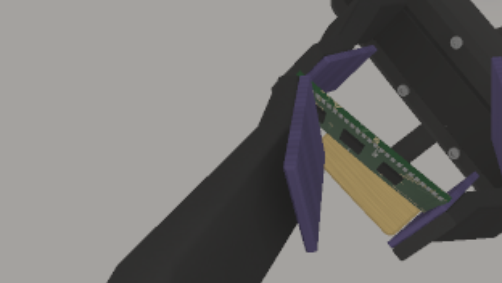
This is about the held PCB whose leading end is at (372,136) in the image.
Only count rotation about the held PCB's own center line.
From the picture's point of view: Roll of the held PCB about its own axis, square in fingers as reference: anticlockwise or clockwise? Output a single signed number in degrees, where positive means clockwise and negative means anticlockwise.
-12.7

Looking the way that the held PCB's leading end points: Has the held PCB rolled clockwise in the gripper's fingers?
Yes
